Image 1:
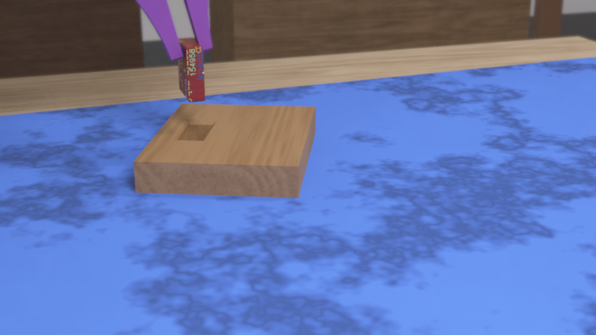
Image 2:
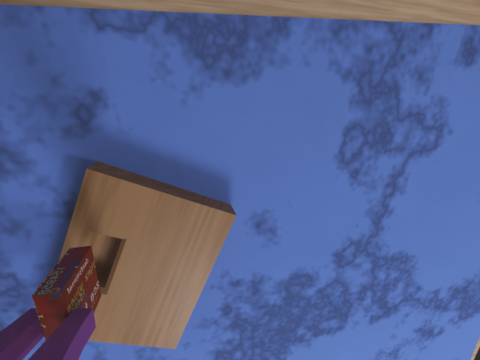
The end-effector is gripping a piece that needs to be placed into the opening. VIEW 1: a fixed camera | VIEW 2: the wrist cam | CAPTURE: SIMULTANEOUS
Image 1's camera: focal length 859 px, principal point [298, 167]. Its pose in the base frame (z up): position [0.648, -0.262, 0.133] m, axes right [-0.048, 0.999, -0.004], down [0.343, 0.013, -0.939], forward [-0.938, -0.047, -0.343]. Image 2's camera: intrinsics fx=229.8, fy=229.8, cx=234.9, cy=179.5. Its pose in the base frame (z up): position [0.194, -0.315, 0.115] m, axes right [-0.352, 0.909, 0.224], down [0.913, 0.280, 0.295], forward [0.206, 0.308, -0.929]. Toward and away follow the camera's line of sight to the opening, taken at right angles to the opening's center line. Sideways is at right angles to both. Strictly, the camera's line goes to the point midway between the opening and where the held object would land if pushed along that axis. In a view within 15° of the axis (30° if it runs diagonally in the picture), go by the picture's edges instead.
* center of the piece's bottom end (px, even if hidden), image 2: [86, 272]
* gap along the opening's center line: 14.3 mm
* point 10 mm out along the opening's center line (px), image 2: [90, 279]
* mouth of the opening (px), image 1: [194, 129]
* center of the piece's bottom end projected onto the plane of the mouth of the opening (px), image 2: [98, 251]
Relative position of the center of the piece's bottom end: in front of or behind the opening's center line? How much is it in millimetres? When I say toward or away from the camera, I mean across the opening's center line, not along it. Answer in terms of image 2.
in front, 6.4 mm
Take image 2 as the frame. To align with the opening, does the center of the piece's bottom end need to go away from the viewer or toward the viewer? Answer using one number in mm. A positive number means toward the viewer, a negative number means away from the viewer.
-6.4
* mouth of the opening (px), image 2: [98, 264]
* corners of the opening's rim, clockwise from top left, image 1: [188, 120], [212, 120], [200, 139], [174, 138]
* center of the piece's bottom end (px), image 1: [192, 95]
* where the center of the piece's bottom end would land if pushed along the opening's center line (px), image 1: [193, 125]
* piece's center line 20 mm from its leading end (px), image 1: [189, 52]
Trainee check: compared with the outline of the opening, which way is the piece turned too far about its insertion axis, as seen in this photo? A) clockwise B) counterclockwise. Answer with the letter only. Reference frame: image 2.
B
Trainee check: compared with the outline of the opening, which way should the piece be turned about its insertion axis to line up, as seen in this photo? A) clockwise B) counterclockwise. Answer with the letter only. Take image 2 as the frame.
A
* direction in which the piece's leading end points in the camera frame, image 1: [0.01, 0.94, 0.34]
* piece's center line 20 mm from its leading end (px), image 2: [62, 314]
